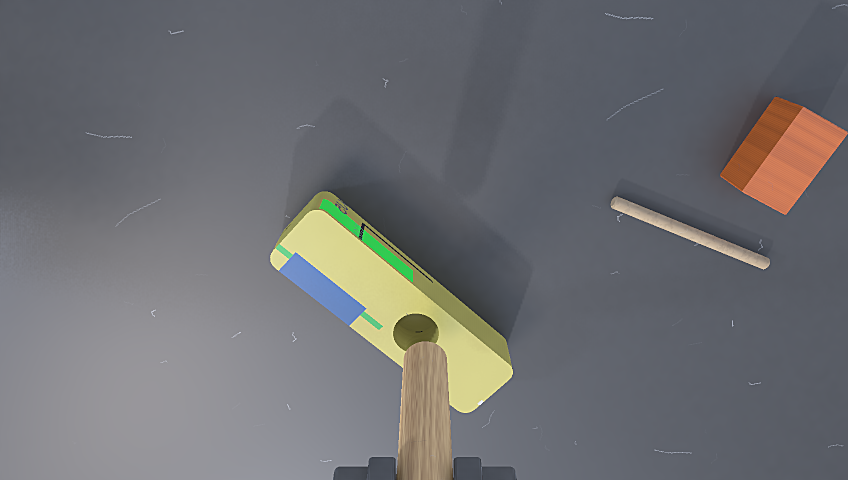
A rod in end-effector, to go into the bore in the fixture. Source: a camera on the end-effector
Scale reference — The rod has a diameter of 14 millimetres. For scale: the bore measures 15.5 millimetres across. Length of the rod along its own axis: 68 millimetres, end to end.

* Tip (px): [425, 360]
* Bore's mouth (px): [415, 333]
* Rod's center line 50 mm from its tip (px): [424, 468]
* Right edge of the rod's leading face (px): [447, 360]
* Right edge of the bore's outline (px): [438, 333]
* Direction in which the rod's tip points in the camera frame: [0.00, -0.38, 0.93]
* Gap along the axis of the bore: 12.5 mm
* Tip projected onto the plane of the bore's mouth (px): [425, 340]
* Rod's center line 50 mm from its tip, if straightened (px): [425, 469]

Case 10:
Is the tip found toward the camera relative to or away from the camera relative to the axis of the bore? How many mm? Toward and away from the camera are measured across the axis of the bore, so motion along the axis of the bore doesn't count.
Away, 2.4 mm

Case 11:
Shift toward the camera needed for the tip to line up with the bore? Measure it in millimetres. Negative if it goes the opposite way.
2.4

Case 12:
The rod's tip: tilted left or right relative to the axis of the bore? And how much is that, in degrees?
0°
